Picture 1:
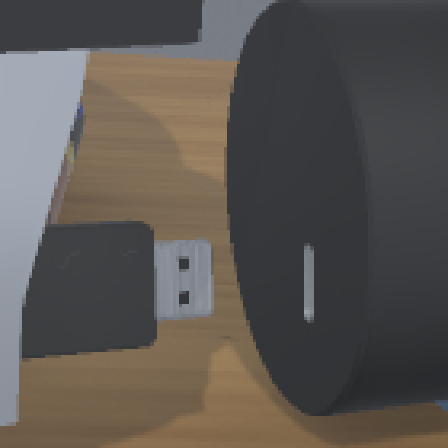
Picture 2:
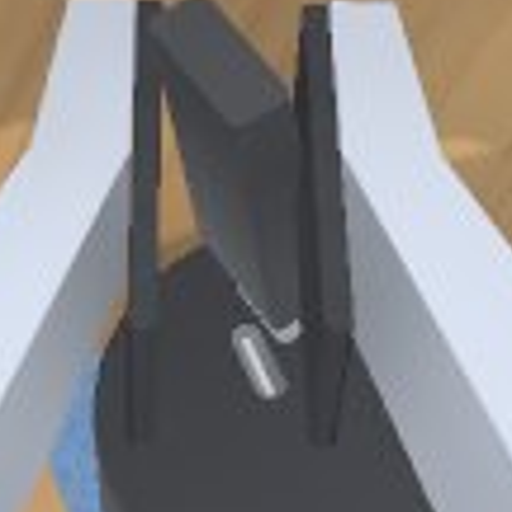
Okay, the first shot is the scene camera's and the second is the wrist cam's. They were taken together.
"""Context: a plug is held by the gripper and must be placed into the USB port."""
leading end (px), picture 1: (208,277)
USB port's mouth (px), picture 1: (308,283)
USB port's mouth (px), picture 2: (258,361)
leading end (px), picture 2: (268,308)
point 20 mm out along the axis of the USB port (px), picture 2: (263,231)
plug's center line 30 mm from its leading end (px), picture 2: (229,116)
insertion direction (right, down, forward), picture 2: [0.01, 0.66, 0.75]
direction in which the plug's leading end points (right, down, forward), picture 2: [0.13, 0.57, 0.81]
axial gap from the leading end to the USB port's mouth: 10.6 mm
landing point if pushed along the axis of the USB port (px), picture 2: (265,373)
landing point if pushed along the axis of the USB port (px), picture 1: (308,268)
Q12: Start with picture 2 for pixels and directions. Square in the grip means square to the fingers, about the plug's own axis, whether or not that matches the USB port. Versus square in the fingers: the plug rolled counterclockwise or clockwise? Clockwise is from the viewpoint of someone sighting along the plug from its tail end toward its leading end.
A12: counterclockwise
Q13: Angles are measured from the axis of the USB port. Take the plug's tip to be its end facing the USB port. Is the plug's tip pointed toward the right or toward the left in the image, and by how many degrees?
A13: Toward the right, 7°
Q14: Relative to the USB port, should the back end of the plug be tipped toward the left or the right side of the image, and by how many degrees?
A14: Toward the right side, 7 degrees
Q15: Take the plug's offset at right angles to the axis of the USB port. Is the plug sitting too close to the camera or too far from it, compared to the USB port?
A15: Too close
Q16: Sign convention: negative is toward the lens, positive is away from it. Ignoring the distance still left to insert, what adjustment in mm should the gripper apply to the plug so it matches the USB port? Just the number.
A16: 1.4
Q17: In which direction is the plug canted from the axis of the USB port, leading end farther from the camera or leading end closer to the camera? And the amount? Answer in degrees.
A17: farther, 7°
